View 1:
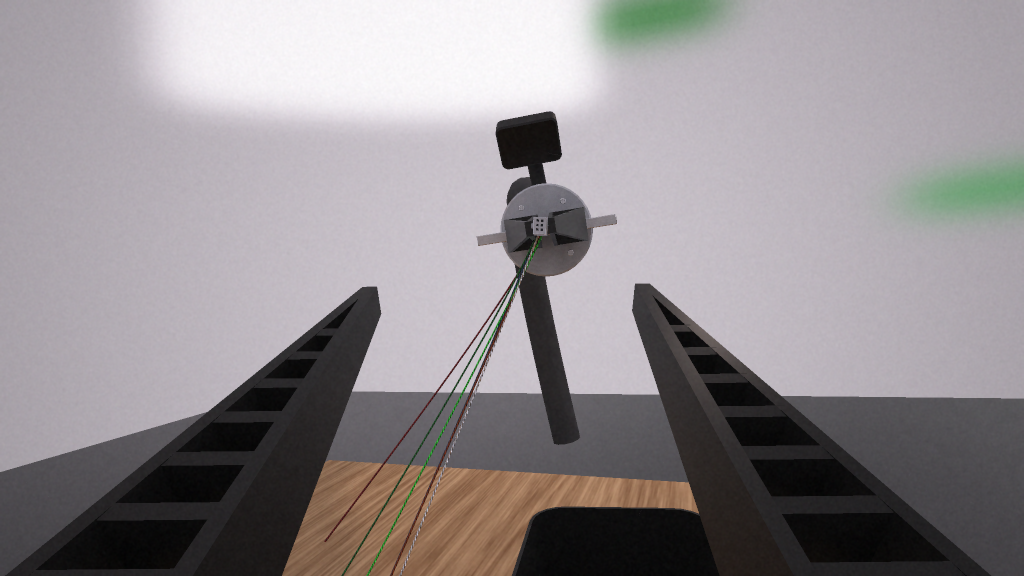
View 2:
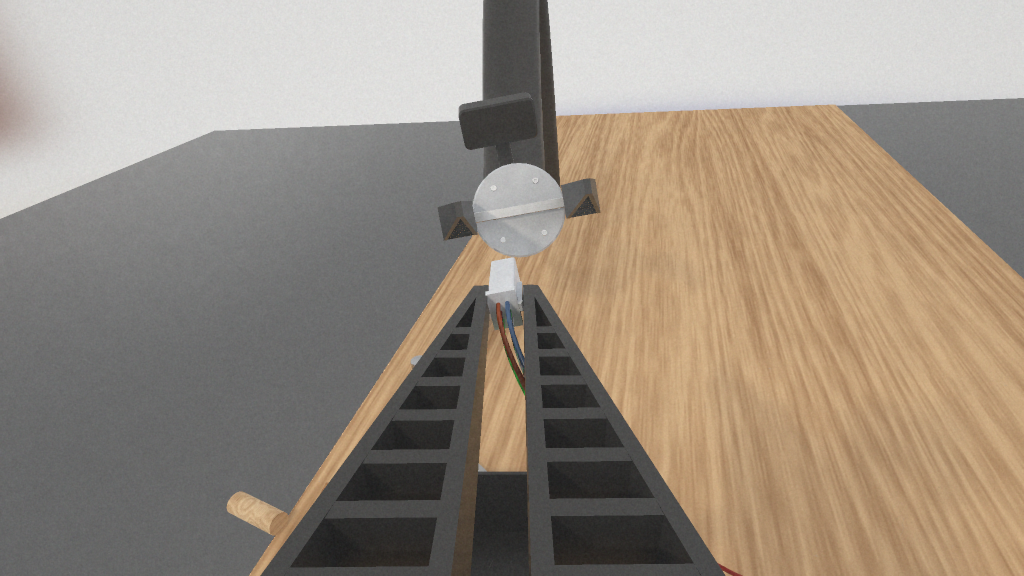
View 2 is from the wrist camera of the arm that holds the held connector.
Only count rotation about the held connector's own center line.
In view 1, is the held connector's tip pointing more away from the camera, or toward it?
Toward
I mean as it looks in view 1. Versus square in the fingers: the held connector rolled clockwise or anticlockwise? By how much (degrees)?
Clockwise, 11 deg
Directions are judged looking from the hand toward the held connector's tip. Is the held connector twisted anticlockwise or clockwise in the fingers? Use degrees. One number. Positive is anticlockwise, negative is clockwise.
11
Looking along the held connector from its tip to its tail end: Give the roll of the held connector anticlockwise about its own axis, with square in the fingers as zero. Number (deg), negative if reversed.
-11
